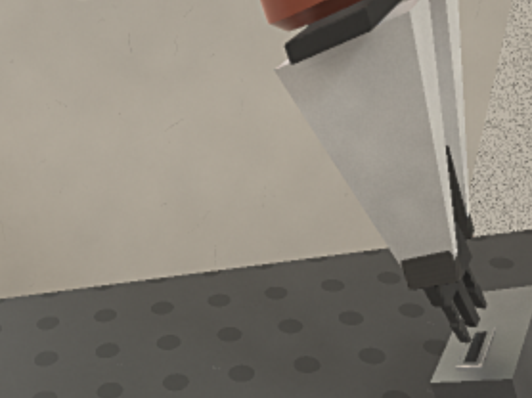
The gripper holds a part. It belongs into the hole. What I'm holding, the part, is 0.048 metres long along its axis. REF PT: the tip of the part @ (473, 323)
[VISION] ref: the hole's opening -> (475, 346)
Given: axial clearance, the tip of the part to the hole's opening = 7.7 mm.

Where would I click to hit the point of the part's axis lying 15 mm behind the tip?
(462, 300)
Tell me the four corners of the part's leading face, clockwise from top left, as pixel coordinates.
(477, 303), (487, 304), (470, 343), (459, 342)
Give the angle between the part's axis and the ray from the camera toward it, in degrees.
41°
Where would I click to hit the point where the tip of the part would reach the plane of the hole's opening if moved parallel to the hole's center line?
(478, 338)
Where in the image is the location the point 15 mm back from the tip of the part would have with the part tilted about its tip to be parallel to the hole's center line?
(465, 291)
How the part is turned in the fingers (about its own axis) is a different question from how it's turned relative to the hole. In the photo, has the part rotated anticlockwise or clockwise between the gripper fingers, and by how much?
It has rotated 19° clockwise between the fingers.
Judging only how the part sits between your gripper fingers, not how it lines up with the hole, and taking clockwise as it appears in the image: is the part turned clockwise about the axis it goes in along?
Yes
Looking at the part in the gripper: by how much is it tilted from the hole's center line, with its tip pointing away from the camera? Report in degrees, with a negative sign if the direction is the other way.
19
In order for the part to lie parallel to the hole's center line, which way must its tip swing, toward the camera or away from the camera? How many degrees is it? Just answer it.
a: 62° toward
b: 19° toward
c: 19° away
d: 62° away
b
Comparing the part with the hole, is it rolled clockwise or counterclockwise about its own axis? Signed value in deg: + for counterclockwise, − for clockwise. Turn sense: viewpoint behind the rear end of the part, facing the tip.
-14
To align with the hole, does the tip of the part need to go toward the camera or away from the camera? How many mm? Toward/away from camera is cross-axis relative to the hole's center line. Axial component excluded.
Toward, 5.6 mm
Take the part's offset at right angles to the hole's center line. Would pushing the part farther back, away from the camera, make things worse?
Yes
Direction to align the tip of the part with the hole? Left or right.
Left
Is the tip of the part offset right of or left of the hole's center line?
Right
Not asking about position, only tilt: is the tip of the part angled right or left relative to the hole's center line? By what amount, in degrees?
Right, 7°
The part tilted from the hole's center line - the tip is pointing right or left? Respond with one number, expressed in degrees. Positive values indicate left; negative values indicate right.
-7
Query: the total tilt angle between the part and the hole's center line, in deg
21°
